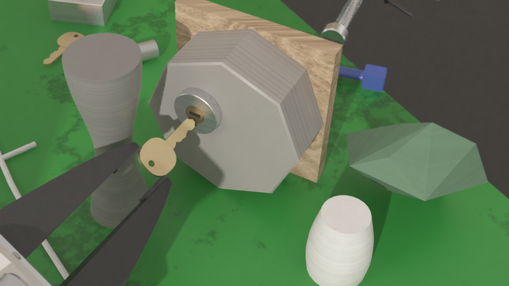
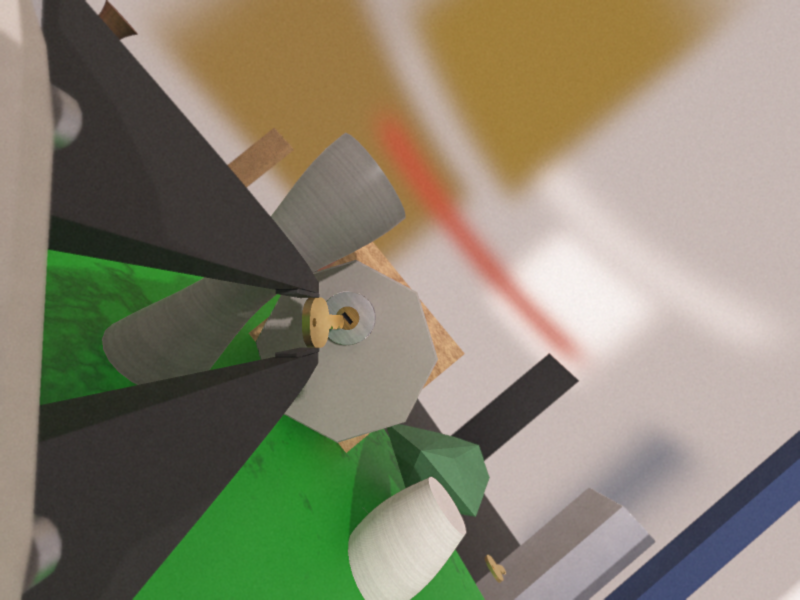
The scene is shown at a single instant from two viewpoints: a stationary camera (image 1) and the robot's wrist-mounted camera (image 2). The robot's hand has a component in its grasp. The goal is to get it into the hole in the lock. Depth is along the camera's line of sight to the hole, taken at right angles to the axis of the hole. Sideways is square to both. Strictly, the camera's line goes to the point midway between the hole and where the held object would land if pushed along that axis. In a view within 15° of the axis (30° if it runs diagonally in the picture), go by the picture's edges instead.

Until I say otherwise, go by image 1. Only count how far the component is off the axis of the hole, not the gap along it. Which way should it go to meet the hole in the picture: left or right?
Left
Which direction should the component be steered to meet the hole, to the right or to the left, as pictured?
It should be steered to the left.
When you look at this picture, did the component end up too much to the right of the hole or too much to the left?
right
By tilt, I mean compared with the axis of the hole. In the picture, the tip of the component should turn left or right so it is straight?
left
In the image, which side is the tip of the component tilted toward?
Right
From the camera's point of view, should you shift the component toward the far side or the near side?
The near side
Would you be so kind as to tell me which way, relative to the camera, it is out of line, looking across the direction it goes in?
Away from the camera
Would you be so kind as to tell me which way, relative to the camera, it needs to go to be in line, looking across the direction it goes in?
Toward the camera
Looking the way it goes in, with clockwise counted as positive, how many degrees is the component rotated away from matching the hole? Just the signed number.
+39
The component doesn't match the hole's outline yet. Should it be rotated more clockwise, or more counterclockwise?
It should be rotated more counterclockwise.
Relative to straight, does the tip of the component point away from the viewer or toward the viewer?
toward
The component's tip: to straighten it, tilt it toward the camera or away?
Away, by 5°.
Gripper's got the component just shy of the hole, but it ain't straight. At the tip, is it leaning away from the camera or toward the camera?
Toward
